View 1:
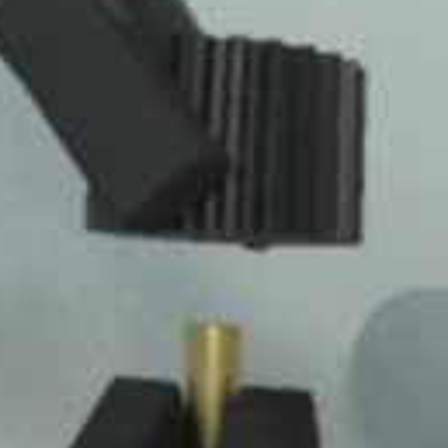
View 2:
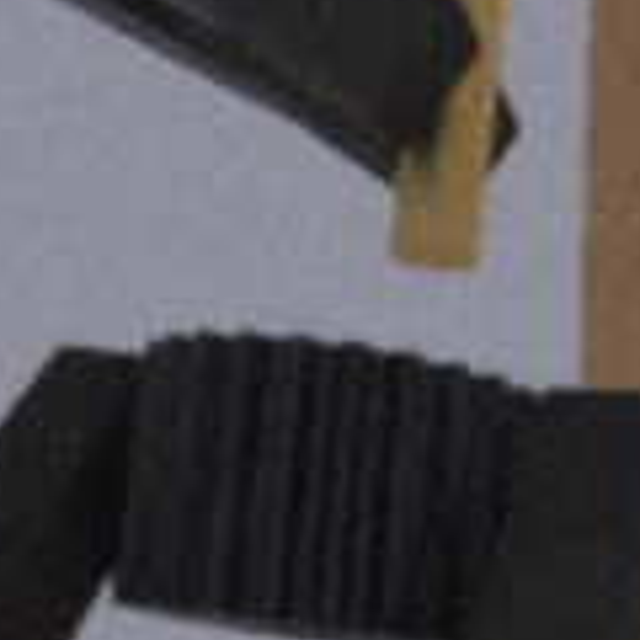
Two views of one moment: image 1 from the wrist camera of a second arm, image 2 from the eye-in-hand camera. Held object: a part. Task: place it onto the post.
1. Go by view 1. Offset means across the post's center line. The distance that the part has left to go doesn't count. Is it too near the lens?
Yes

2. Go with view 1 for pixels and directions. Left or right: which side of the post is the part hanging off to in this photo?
right
